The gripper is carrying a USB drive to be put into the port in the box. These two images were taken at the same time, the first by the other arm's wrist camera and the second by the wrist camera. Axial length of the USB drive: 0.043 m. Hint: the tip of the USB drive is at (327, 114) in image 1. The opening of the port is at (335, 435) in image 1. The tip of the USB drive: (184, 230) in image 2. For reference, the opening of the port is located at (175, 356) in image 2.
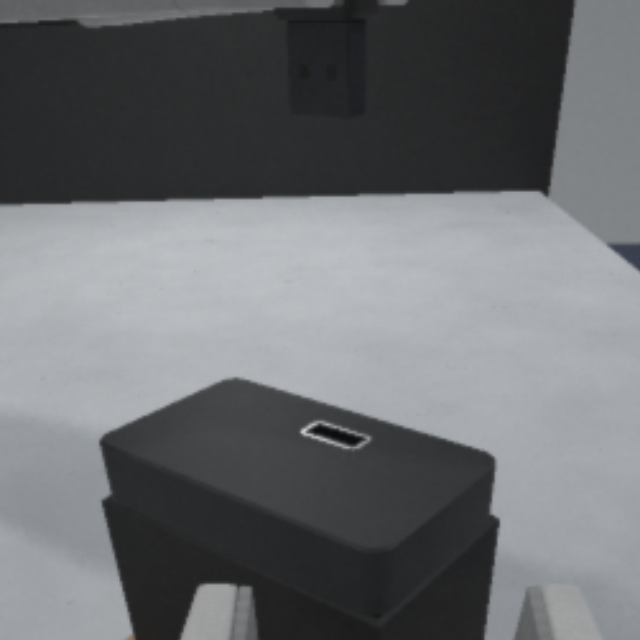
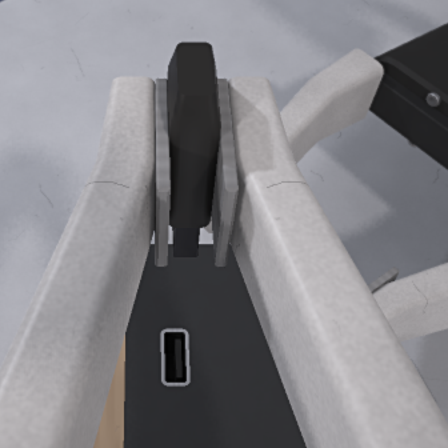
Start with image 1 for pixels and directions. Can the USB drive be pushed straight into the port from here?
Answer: Yes. It's lined up and straight, so slide it straight in.
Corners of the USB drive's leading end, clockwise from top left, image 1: (289, 114), (307, 111), (366, 115), (349, 118)
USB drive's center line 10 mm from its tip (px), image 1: (326, 36)
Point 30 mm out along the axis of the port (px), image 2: (179, 295)
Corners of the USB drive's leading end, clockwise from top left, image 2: (171, 204), (194, 204), (197, 258), (173, 258)
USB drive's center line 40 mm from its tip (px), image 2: (194, 81)
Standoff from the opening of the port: 54.9 mm
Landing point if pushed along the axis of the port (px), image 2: (175, 357)
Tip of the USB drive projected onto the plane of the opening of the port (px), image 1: (335, 435)
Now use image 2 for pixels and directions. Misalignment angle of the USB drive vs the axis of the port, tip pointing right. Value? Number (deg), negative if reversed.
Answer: 0
